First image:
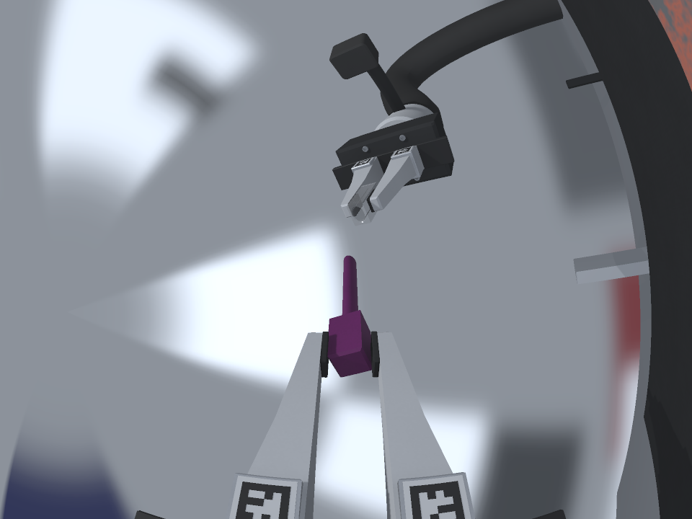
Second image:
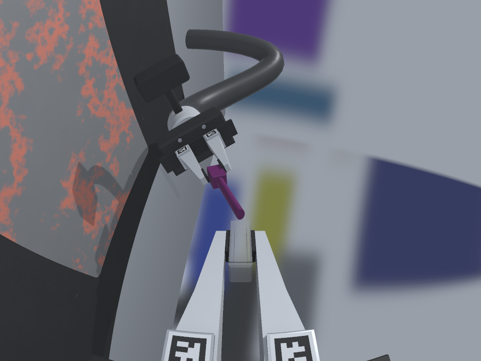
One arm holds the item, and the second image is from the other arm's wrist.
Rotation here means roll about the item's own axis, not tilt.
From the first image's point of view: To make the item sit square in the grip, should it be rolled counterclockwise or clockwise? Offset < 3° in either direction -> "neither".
Clockwise

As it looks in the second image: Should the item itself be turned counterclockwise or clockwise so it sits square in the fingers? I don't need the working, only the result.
Counterclockwise

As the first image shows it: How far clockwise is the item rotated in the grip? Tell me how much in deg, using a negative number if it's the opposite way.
-20
